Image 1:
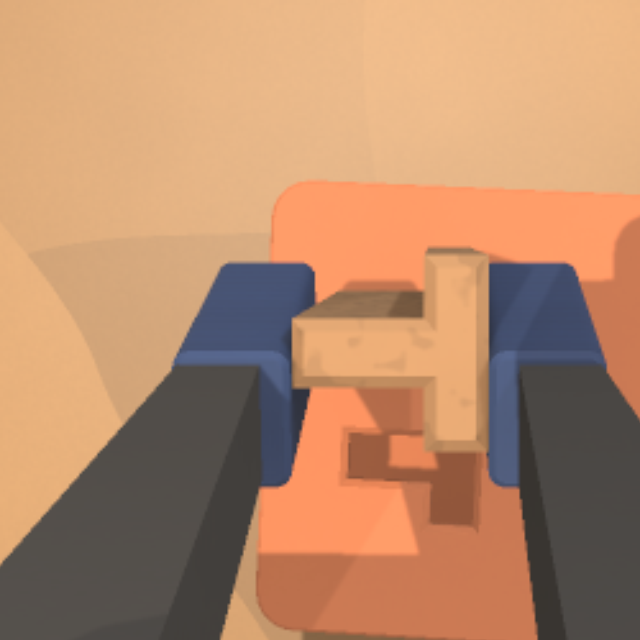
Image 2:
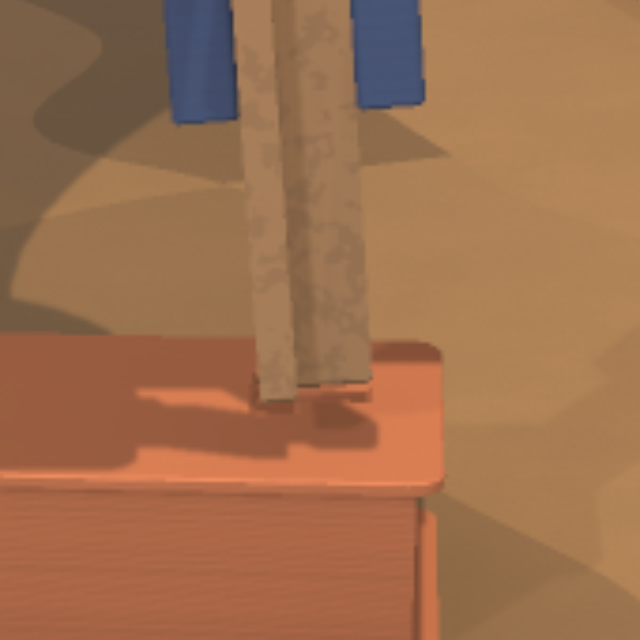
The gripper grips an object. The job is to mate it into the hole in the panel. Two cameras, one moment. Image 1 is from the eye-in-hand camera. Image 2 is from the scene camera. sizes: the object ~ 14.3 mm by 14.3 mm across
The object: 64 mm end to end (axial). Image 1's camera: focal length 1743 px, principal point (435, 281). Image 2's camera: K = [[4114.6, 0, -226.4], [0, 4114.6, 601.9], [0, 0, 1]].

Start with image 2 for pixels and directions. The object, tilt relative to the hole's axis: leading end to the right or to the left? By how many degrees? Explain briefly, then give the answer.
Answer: Leading end at (315, 382)
50 mm back along its center line: (291, 5)
If it were straight, that would be at (324, 3)
The difference has a component of 33.5 px to the left
At about 8.17 px/mm, that's 33.5 / 8.17 = 4.1 mm
Its rear end leans asin(4.1 / 50) = 5° that way, so its leading end points to the right
Answer: 5° right
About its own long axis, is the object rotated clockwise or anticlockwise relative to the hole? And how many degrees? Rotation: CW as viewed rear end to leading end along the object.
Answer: 3° anticlockwise
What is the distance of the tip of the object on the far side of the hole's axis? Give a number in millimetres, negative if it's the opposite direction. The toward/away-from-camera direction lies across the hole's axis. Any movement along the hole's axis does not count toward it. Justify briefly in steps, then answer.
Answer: Leading end at (315, 382), hole at (311, 391)
Gap along the axis ≈ 7.9 mm
Pushed straight in, it lands at (314, 439)
Its miss has a component of 47.8 px nearer to the camera
Scale that way ≈ 2.81 px/mm
Offset = 47.8 / 2.81 = 17.0 mm
Answer: -17.0
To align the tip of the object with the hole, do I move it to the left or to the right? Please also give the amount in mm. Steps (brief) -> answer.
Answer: Leading end at (315, 382), hole at (311, 391)
Gap along the axis ≈ 7.9 mm
Pushed straight in, it lands at (314, 439)
Its miss has a component of 3.8 px to the right
Scale that way ≈ 7.7 px/mm
Offset = 3.8 / 7.7 = 0.5 mm
Answer: 0.5 mm left
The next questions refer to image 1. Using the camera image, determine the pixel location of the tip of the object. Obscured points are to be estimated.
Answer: (405, 313)
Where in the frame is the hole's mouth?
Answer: (411, 459)
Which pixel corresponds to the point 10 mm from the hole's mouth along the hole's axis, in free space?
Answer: (402, 472)
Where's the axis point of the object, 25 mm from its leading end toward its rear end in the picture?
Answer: (400, 325)
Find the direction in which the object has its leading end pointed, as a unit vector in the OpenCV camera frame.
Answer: [0.00, -0.03, 1.00]
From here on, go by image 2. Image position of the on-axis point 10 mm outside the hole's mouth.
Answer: (313, 320)
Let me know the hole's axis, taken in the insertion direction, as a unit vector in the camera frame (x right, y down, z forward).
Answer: [0.03, 0.91, 0.41]
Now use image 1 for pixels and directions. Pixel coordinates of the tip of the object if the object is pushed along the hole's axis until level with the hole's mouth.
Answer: (411, 310)
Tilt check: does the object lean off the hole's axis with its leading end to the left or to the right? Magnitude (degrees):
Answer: 5° left
